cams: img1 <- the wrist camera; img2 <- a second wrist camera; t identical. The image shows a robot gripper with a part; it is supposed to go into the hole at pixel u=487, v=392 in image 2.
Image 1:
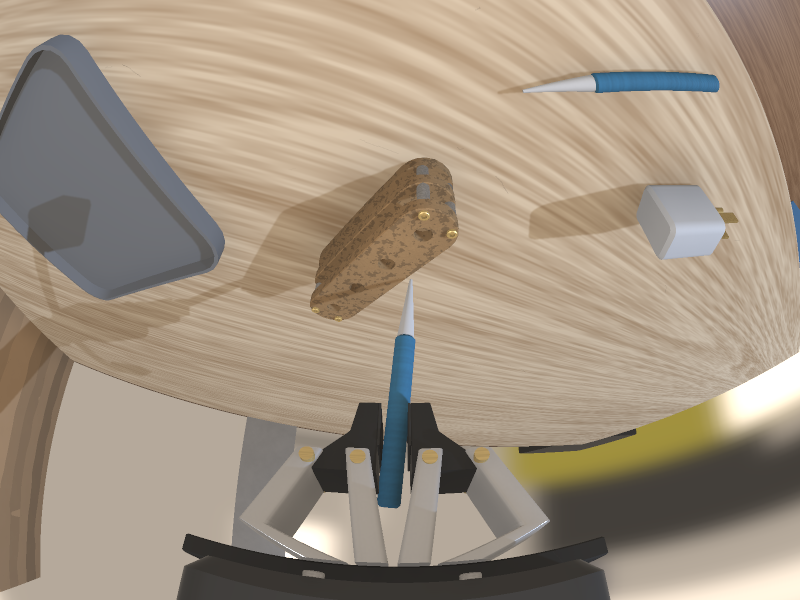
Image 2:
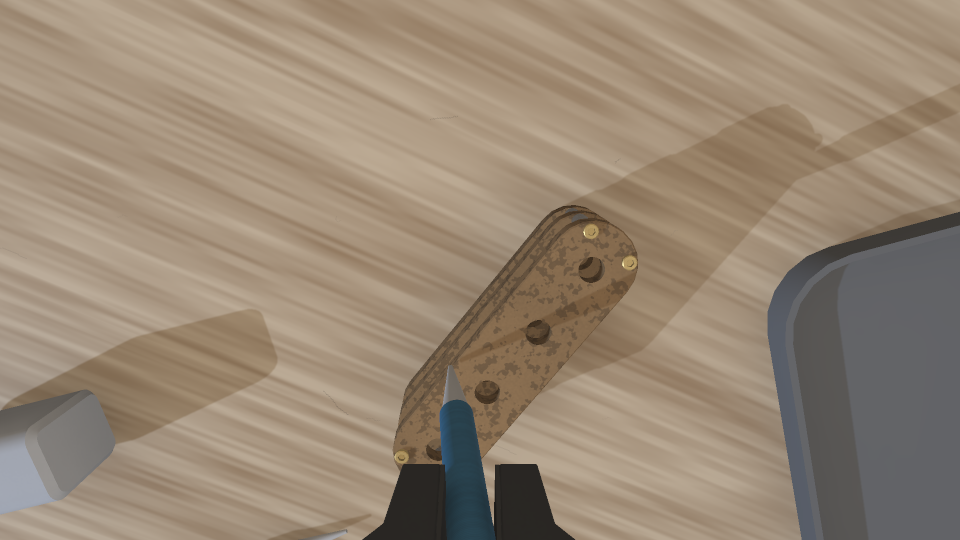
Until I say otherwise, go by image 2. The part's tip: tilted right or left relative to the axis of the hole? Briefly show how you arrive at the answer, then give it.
Tip at (450, 367)
50 mm back along its center line: (462, 463)
If it were straight, that would be at (446, 464)
The difference has a component of 16.0 px right
At about 4.98 px/mm, that's 16.0 / 4.98 = 3.2 mm
Its tail end leans asin(3.2 / 50) = 4° that way, so its tip points left
=> left
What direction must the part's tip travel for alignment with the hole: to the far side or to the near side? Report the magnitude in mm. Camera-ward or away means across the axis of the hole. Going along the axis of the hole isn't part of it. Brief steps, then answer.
Image 2: tip at (450, 367), hole at (487, 392)
Image 1: tip at (411, 280), hole at (386, 264)
Let g be the gap along the axis, d the offset away from image 2's camera, and s the offset to the right in image 2
s ≈ -10.3 mm
In image 2 it looks -7.9 mm out along the axis: 0.42 g + 0.9 d + 0.06 s = -7.9
In image 1 it looks 6.2 mm out along the axis: 0.78 g - 0.63 d + 0.06 s = 6.2
Solving: g = 1.6 mm, d = -8.8 mm
=> far side, 8.8 mm
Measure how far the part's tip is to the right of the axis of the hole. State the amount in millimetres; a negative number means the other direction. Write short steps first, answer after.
Tip at (450, 367), hole at (487, 392)
Gap along the axis ≈ 1.7 mm
Pushed straight in, it lands at (450, 364)
Its miss has a component of 36.0 px left
Scale that way ≈ 3.5 px/mm
Offset = 36.0 / 3.5 = 10.3 mm
=> -10.3
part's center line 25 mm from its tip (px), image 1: (406, 330)
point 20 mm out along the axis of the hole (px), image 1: (383, 304)
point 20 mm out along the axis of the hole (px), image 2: (490, 426)
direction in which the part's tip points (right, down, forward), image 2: [-0.09, -0.23, 0.97]
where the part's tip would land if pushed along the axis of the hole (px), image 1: (411, 277)
